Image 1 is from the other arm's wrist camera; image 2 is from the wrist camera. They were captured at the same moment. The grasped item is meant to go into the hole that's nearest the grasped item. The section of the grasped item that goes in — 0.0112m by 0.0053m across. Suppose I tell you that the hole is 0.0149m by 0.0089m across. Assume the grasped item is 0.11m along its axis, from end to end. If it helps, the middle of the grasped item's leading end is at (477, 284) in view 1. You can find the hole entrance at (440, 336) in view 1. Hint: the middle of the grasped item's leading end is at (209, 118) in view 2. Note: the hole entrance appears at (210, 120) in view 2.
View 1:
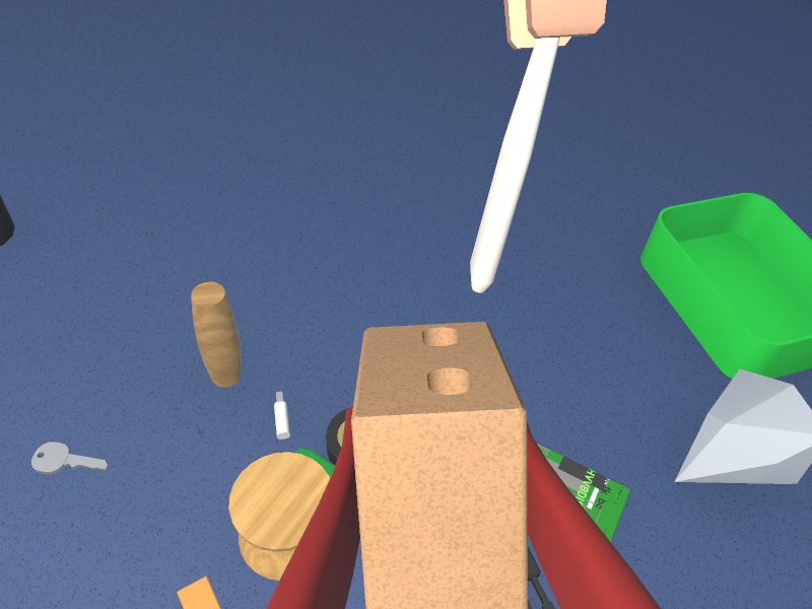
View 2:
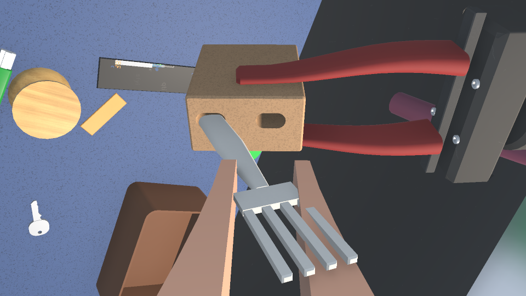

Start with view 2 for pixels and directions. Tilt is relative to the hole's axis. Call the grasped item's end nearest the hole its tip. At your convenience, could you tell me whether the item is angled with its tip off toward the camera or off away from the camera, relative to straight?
Away

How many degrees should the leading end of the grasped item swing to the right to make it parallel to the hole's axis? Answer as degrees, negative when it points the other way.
16

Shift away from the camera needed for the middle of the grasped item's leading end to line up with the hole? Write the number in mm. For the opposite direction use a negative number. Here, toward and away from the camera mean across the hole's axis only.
9.5

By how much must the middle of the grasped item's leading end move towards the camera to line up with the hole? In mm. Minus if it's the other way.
-9.5

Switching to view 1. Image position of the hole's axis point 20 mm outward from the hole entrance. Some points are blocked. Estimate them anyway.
(437, 257)

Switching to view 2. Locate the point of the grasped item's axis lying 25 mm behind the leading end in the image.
(223, 137)

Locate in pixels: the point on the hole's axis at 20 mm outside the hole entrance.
(205, 144)

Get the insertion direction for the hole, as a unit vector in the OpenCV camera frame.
[0.01, -0.59, 0.81]

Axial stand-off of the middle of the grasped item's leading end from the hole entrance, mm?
13.0 mm

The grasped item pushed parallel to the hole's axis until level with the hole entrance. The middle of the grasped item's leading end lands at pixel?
(212, 103)

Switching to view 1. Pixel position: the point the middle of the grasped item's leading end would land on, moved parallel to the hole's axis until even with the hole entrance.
(479, 336)
